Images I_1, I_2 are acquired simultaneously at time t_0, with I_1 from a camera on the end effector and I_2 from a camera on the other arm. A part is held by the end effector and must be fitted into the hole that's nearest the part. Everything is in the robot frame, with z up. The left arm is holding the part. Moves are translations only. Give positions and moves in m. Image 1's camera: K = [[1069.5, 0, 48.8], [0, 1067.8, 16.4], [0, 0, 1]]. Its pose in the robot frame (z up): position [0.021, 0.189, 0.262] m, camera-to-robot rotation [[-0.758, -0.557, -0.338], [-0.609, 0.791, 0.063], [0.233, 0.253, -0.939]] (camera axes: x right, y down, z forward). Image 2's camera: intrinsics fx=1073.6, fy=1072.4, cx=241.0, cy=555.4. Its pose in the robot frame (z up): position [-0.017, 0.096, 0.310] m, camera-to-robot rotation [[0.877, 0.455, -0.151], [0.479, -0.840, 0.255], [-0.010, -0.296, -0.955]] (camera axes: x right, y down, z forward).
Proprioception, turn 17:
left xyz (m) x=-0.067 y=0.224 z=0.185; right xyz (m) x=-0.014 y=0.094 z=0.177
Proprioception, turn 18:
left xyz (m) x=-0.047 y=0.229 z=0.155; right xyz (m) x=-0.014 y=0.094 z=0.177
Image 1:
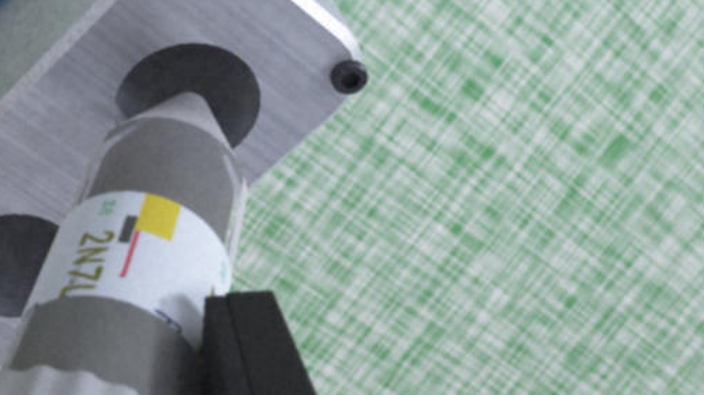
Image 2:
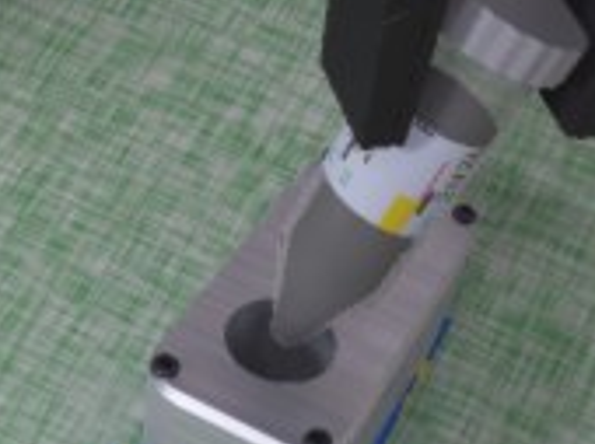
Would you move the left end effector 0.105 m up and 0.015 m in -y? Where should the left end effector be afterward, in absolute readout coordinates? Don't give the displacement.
x=-0.047 y=0.214 z=0.260
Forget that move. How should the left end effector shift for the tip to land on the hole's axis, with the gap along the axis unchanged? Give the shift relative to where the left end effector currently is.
x=-0.001 y=0.001 z=0.000
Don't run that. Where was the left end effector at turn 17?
x=-0.067 y=0.224 z=0.185
